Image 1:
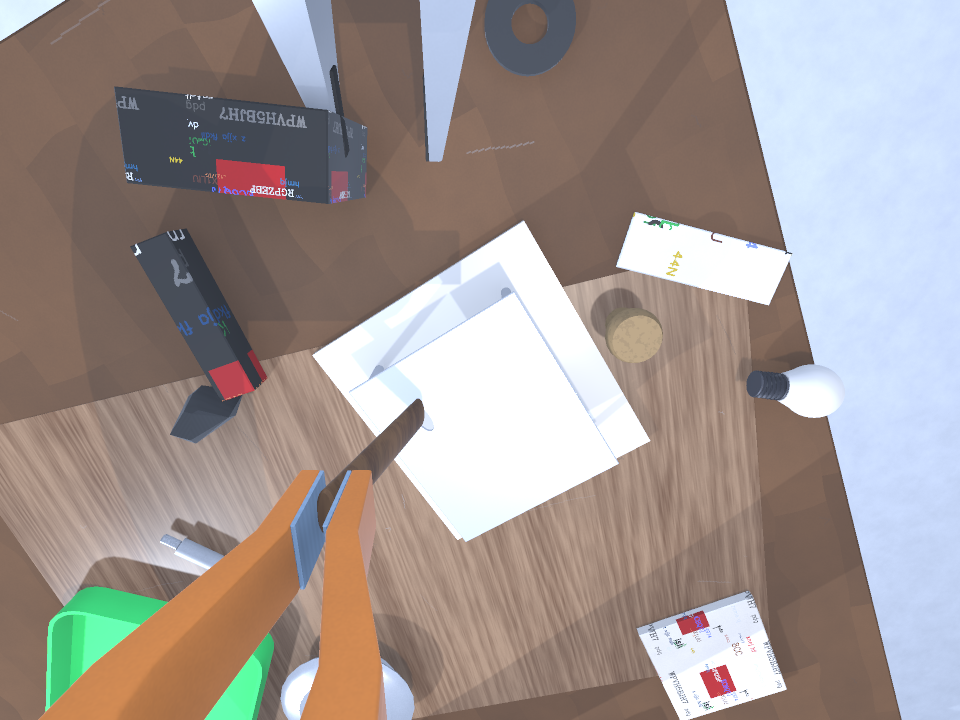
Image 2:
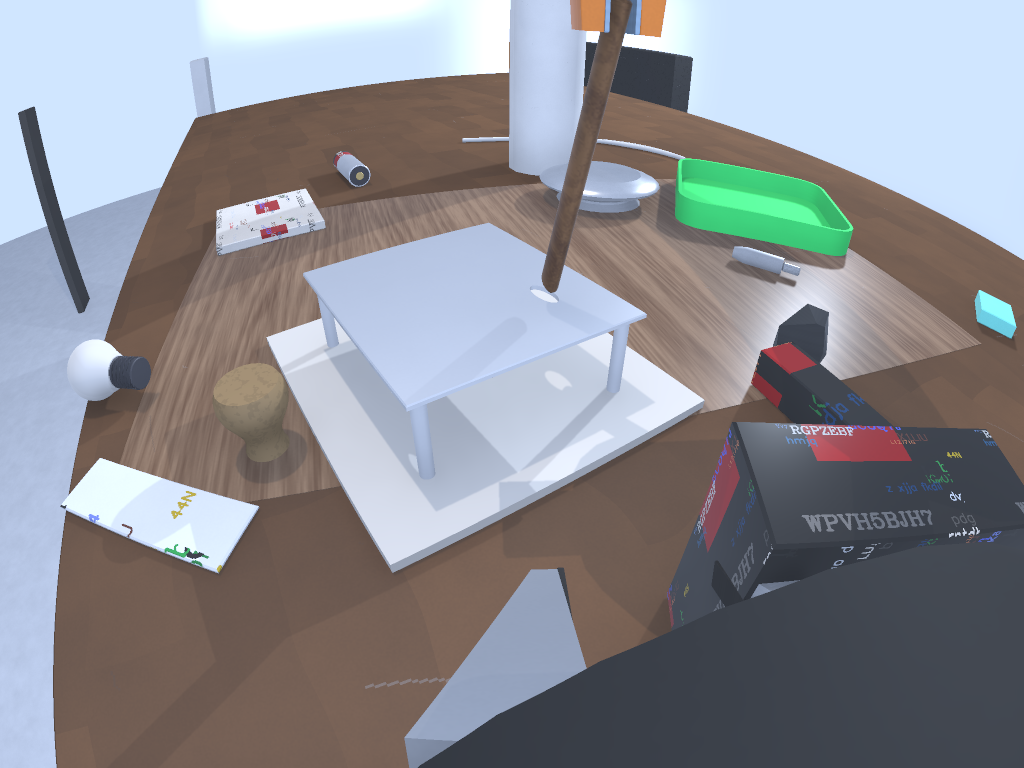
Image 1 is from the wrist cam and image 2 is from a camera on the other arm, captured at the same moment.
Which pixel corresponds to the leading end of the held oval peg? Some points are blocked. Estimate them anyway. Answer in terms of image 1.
(418, 412)

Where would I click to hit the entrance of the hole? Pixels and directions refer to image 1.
(423, 419)

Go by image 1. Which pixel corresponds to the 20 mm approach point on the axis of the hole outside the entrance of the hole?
(418, 440)

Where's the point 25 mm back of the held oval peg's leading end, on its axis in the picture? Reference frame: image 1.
(401, 431)

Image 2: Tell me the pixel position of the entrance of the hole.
(544, 293)

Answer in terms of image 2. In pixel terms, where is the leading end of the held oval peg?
(549, 282)

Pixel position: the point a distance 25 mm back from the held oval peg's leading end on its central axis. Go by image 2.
(566, 216)

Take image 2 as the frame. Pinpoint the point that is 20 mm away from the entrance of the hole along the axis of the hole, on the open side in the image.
(546, 240)

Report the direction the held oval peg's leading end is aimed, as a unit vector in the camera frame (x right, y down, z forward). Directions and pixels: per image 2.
[-0.16, 0.67, 0.73]

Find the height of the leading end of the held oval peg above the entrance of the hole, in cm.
0.83

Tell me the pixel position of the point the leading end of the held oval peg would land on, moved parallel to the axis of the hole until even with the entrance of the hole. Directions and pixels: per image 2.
(548, 304)

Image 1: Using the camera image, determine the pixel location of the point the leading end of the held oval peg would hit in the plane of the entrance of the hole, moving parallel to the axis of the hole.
(420, 404)

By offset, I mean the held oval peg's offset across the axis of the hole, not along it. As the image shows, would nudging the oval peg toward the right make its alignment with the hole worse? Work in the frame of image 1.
No

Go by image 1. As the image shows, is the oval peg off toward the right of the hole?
No

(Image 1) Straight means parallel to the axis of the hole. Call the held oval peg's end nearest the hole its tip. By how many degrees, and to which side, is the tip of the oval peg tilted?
10° to the right

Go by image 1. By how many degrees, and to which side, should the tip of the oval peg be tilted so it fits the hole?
10° to the left

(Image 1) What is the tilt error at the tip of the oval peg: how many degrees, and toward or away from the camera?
7° away from the camera

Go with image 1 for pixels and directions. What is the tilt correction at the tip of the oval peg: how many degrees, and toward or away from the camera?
7° toward the camera

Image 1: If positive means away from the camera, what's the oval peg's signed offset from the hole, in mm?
-6.8 mm

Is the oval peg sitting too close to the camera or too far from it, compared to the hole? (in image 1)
Too close

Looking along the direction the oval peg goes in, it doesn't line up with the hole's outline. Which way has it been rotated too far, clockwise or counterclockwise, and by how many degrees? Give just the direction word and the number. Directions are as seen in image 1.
clockwise 32

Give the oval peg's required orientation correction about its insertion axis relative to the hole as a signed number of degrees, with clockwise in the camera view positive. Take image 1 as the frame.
-32°

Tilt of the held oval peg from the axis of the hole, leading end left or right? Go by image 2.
Left
